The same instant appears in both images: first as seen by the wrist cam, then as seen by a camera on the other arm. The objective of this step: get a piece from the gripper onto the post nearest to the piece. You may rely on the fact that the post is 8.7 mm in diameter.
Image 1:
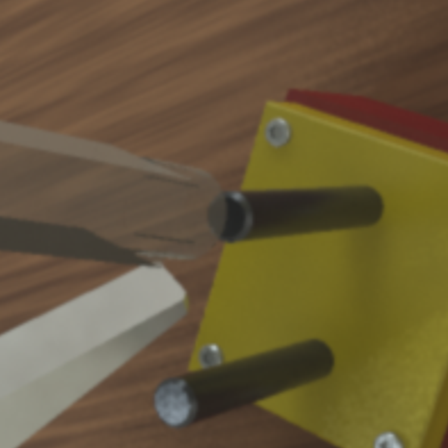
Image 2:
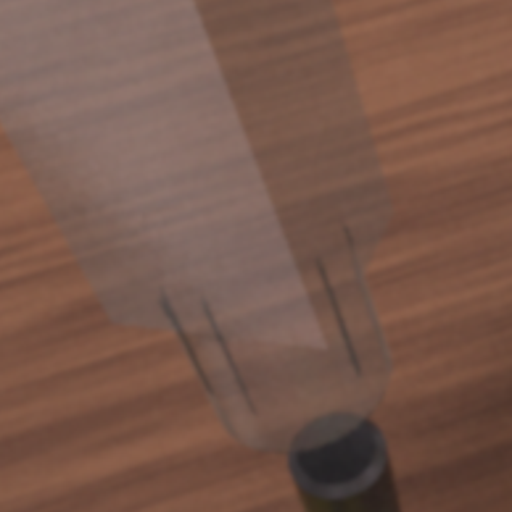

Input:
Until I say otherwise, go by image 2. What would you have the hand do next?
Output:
Swing the piece's tail end 4° to the right and 9° nearer to the camera, pivoting on its leading end. Move the piece 1 mm to the right and 1 mm nearer to the camera. Then guide it straight on.
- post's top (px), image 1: (226, 217)
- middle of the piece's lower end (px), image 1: (189, 213)
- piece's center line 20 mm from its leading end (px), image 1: (107, 200)
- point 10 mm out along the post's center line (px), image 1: (195, 219)
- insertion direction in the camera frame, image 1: [0.62, 0.00, 0.79]
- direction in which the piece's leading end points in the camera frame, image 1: [0.69, 0.14, 0.71]
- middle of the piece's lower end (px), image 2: (303, 381)
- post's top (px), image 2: (336, 449)
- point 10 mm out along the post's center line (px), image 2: (318, 387)
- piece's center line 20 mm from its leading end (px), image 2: (227, 200)
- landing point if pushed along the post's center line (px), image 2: (321, 441)
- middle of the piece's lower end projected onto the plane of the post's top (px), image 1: (220, 211)
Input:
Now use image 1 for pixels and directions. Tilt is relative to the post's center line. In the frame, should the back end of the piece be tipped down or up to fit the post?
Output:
down
